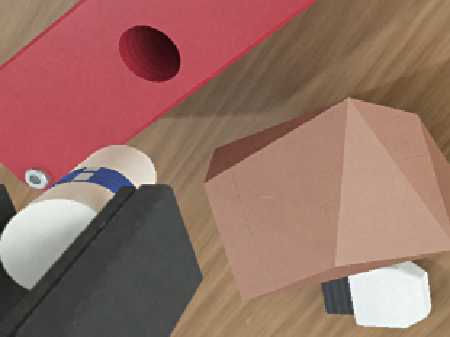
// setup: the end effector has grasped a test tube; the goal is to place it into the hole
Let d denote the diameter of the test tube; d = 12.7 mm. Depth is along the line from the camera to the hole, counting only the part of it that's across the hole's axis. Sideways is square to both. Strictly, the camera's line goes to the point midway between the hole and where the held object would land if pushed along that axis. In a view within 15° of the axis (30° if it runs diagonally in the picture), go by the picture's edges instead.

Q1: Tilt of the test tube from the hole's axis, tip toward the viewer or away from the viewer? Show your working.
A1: If it were straight, the test tube would be seen about 43° from end-on
It's seen about 9° from end-on
Its tail end leans 43 - 9 = 34° toward the viewer, so its tip points away from the viewer
Answer: away
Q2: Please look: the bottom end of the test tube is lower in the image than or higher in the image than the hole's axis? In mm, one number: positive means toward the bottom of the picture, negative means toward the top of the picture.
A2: +15.3
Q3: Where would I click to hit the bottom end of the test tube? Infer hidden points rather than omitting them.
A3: (119, 176)
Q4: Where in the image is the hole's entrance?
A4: (149, 54)
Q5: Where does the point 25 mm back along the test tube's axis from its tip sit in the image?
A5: (103, 194)
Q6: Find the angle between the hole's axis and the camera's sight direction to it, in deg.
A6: 39
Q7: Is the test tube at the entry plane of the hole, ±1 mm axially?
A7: no
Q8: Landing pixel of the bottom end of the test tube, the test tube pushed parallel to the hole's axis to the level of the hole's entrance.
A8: (203, 106)
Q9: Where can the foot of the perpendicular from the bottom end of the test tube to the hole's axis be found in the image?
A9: (56, 118)
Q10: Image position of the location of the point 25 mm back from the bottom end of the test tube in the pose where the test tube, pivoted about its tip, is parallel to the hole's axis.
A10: (36, 246)
